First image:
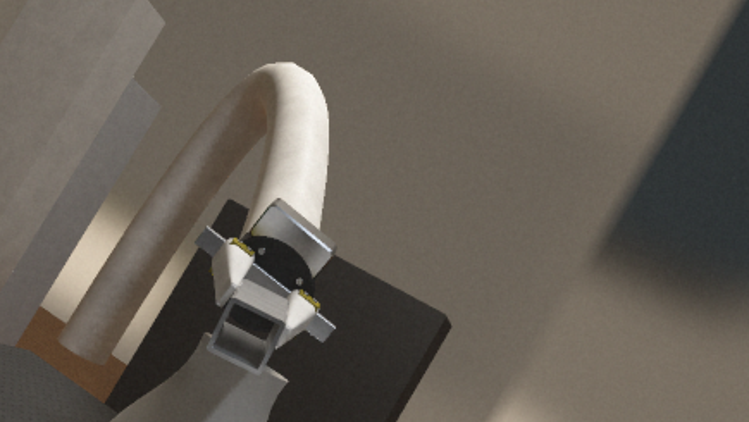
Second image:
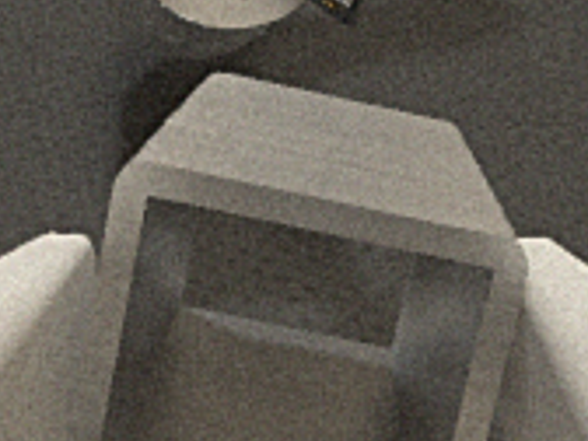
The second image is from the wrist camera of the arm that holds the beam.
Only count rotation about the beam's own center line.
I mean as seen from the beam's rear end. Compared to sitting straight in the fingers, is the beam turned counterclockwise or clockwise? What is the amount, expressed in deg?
clockwise, 12°
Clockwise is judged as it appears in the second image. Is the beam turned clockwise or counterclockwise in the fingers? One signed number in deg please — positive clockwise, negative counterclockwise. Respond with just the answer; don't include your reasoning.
12
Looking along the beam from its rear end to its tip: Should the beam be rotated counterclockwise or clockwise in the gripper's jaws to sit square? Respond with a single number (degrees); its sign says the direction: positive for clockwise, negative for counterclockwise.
-12
